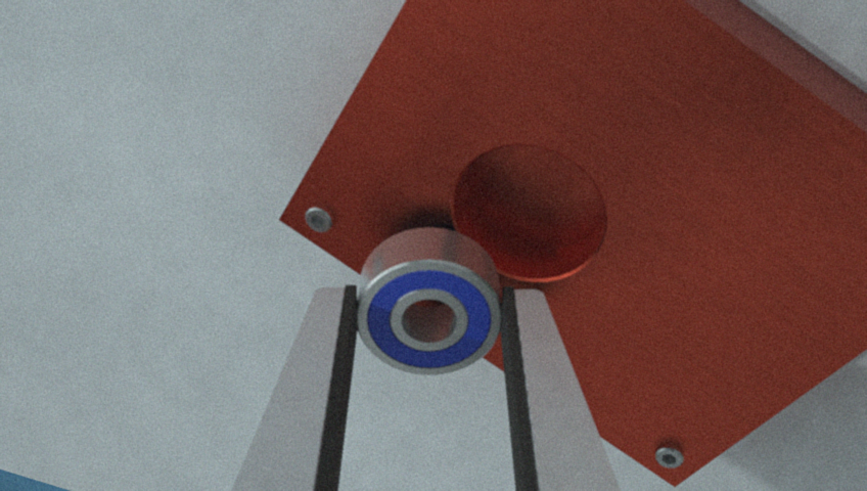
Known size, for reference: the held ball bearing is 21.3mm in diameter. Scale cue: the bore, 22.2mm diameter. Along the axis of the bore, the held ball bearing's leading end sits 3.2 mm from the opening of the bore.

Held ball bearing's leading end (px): [429, 286]
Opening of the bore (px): [526, 216]
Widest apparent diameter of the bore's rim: 154 px
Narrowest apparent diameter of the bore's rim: 129 px
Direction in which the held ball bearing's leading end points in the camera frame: [0.00, -0.55, 0.83]
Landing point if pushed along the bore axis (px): [435, 274]
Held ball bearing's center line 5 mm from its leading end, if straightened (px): [419, 305]

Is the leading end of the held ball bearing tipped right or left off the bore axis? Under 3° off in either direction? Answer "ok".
Left

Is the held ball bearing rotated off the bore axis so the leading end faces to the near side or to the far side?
Far side

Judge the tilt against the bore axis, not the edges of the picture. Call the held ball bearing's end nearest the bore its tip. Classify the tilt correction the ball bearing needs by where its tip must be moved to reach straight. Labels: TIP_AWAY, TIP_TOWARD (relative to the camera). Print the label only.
TIP_TOWARD

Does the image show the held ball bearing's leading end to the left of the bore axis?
Yes

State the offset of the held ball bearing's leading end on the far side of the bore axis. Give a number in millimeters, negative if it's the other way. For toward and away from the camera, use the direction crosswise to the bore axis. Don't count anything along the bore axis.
+16.9

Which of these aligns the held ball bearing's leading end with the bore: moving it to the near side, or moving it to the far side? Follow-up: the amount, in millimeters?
16.9 mm to the near side
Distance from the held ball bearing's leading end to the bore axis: 19.0 mm
